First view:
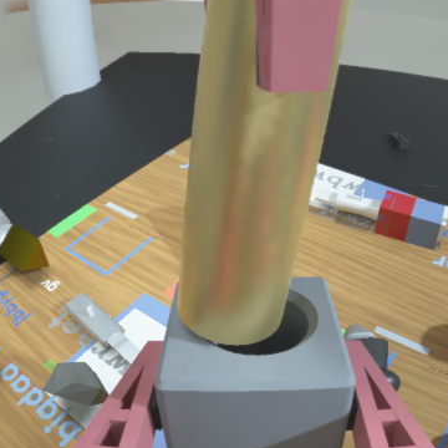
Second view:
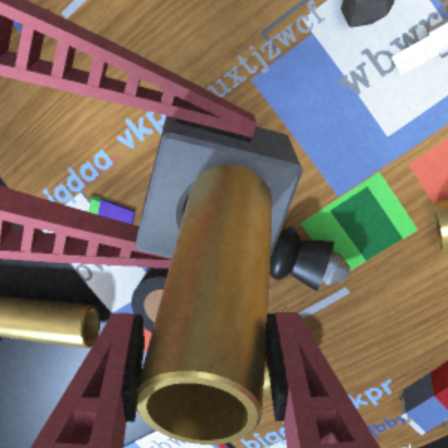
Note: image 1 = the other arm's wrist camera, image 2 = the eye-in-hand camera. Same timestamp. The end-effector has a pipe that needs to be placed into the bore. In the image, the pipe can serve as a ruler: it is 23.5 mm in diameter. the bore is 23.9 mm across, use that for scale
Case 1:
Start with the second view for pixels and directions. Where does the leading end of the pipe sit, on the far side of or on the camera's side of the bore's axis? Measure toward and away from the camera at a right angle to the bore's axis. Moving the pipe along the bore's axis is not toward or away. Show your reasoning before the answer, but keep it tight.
The second view: tip at (230, 201), bore at (224, 215)
The first view: tip at (230, 307), bore at (256, 315)
Let g be the gap along the axis, d the offset away from the second view's camera, and s the offset to the right in the second view
s ≈ 2.1 mm
In the second view it looks -3.9 mm out along the axis: 0.47 g + 0.88 d - 0.01 s = -3.9
In the first view it looks 1.6 mm out along the axis: 0.81 g + 0.22 d + 0.54 s = 1.6
Solving: g = 2.1 mm, d = -5.5 mm
Answer: Camera's side
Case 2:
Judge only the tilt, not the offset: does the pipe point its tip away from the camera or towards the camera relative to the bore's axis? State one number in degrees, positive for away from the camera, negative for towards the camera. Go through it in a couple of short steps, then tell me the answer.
If it were straight, the pipe would be seen about 27° from end-on
It's seen about 34° from end-on
Its tail end leans 34 - 27 = 7° away from the camera, so its tip points towards the camera
Answer: -7
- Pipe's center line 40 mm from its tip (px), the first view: (257, 136)
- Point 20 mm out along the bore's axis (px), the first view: (256, 235)
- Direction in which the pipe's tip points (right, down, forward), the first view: [-0.14, 0.86, 0.48]
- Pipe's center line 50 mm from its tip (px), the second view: (210, 332)
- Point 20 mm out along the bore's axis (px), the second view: (227, 252)
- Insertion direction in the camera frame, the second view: [0.02, -0.40, 0.92]
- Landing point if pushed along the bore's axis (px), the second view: (230, 197)
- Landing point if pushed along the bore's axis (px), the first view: (230, 315)
